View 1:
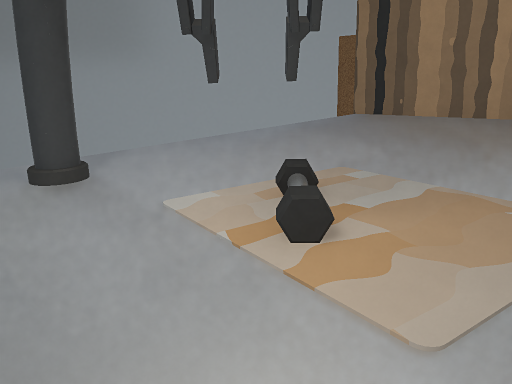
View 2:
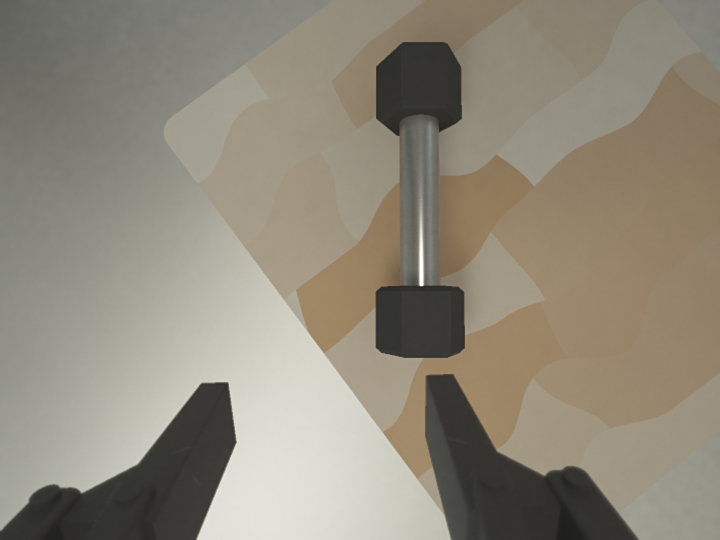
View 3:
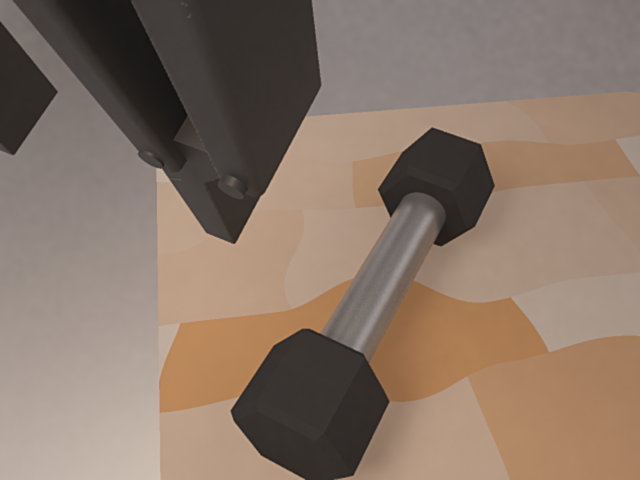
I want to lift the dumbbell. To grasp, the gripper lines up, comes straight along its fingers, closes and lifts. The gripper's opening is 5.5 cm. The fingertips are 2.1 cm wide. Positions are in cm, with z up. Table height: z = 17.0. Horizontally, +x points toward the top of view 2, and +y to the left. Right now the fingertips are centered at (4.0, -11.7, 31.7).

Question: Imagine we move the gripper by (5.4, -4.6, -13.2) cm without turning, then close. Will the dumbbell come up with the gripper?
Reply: Yes

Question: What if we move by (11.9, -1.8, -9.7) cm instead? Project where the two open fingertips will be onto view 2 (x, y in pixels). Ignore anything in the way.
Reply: (326, 139) and (427, 136)

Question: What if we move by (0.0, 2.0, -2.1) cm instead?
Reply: (193, 396) and (357, 390)

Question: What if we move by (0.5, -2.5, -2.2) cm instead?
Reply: (326, 380) and (488, 374)

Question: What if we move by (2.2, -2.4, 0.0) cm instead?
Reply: (317, 335) and (506, 328)

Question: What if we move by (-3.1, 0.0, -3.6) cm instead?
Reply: (261, 472) and (410, 467)

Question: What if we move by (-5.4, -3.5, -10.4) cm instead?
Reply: (356, 462) and (460, 458)

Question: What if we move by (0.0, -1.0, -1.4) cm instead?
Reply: (279, 400) and (450, 394)
